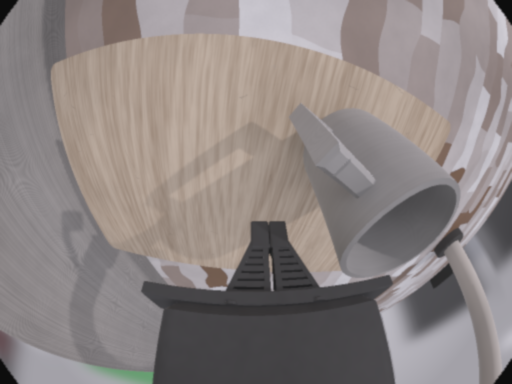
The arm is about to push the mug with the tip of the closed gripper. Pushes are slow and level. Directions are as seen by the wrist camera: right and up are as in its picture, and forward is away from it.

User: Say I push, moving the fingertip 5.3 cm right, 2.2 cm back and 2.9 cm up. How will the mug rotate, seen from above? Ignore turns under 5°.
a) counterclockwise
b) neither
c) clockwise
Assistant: c

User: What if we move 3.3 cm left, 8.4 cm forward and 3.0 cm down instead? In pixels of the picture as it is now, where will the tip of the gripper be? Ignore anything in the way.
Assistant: (231, 239)

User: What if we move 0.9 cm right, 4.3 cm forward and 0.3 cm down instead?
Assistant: (275, 220)

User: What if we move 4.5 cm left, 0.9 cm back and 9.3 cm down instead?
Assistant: (202, 350)

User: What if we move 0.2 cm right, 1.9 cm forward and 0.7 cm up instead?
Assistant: (268, 211)

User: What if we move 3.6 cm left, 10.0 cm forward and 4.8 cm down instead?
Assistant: (230, 251)

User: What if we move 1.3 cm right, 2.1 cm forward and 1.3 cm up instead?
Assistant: (284, 201)

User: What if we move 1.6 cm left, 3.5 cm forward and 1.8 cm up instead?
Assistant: (244, 194)

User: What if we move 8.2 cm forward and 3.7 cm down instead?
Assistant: (262, 246)
